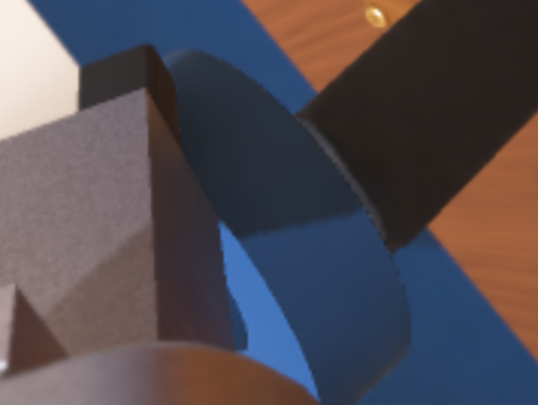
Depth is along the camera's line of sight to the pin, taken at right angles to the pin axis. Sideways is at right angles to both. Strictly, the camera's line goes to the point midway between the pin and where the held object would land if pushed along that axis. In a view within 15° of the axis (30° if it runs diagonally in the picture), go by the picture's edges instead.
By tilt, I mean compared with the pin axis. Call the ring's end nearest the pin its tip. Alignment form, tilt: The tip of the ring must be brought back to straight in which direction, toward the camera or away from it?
The tip must be brought back 6° toward the camera.
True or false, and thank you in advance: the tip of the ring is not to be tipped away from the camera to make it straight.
True
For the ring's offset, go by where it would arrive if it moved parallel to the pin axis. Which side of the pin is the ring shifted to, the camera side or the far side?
The camera side, 5.4 mm.
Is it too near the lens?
Yes
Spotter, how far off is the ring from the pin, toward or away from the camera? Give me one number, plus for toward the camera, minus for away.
+5.4 mm
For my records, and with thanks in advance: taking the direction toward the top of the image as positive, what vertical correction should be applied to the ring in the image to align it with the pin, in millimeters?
-4.7 mm
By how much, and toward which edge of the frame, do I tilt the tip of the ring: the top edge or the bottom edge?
5° toward the top edge
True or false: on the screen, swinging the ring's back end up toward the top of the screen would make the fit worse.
True
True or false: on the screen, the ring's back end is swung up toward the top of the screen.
True
